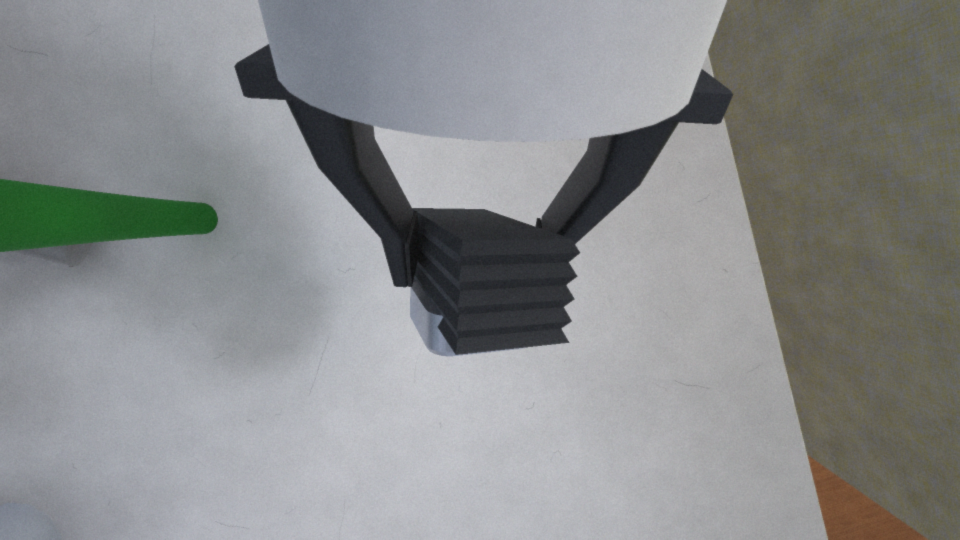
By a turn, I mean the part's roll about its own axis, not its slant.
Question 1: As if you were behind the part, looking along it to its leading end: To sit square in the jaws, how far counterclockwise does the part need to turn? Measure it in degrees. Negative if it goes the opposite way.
-20

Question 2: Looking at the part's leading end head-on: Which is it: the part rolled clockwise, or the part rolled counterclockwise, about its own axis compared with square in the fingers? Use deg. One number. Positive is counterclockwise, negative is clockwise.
-20

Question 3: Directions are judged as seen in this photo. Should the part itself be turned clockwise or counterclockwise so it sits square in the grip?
Clockwise
